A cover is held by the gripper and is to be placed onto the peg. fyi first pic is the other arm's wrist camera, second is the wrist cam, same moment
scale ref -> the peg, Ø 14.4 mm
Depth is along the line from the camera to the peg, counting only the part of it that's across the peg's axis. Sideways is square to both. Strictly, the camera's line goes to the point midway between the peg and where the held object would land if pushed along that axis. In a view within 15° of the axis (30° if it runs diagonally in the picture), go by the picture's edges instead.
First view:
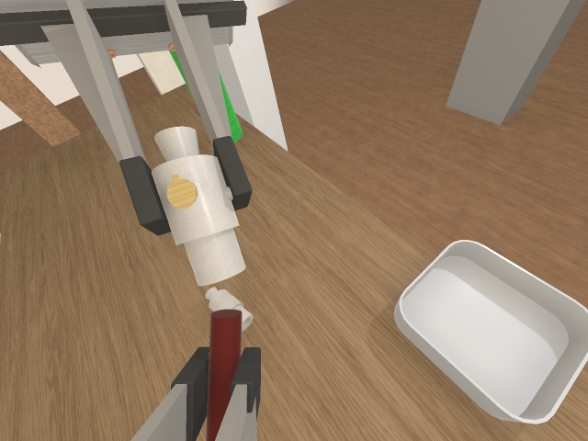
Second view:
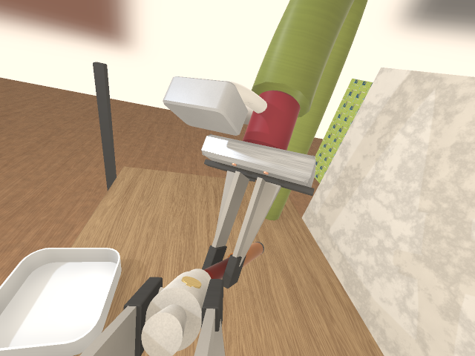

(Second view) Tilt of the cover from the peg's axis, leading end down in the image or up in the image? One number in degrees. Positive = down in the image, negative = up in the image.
-9

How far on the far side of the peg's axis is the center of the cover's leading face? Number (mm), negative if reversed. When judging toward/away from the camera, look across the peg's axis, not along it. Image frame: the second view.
-2

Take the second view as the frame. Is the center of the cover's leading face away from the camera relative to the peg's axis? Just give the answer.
No

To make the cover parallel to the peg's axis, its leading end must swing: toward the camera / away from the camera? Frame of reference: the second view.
Toward

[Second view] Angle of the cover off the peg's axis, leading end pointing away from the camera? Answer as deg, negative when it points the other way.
17
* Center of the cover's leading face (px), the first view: (222, 276)
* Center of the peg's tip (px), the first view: (226, 313)
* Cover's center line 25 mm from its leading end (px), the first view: (206, 225)
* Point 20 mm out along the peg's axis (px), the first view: (228, 270)
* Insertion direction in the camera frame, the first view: [-0.01, 1.00, -0.08]
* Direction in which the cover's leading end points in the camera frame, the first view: [0.30, 0.95, 0.05]
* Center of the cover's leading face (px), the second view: (197, 284)
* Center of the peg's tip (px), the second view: (206, 278)
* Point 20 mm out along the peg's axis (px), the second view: (192, 286)
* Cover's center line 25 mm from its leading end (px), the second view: (188, 296)
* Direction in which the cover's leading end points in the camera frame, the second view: [0.03, 0.20, 0.98]
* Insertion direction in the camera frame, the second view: [0.36, 0.17, 0.92]
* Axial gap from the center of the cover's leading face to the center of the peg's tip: 18 mm
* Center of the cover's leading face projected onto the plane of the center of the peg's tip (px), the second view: (208, 277)
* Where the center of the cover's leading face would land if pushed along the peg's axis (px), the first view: (221, 314)
